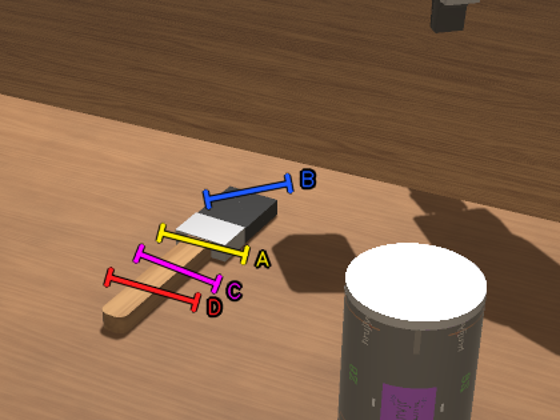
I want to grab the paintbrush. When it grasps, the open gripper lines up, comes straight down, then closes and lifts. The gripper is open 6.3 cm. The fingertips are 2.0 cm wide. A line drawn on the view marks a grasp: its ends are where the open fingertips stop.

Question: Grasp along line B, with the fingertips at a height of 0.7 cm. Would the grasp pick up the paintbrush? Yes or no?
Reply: No
